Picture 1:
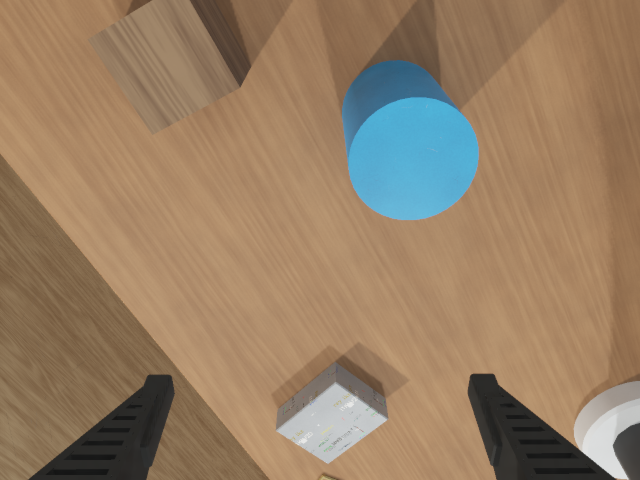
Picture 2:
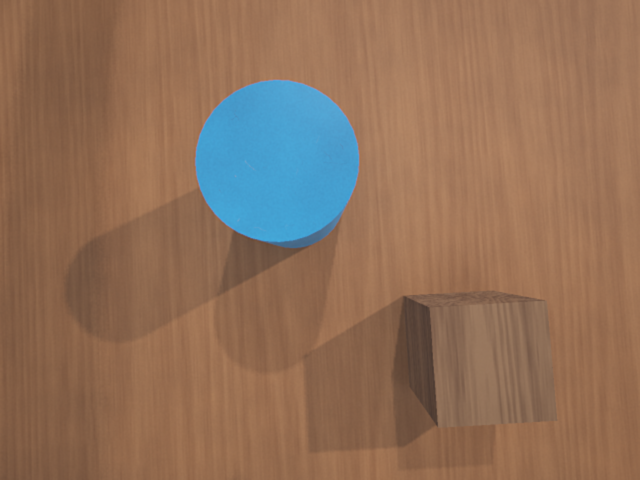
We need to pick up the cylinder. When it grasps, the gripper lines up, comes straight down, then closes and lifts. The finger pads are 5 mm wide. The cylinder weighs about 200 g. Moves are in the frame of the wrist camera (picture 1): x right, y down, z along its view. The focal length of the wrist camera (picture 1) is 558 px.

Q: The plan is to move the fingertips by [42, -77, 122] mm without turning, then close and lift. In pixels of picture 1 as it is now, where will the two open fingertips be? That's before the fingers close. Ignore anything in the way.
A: [321, 169] and [487, 168]

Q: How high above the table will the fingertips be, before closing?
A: 59 mm

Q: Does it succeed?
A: Yes.

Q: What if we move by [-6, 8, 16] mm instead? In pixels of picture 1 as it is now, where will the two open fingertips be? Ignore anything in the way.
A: [167, 394] and [434, 393]

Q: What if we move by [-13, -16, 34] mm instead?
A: [161, 314] and [404, 313]

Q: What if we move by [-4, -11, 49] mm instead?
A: [197, 319] and [422, 319]

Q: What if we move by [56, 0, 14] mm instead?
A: [366, 372] and [637, 372]
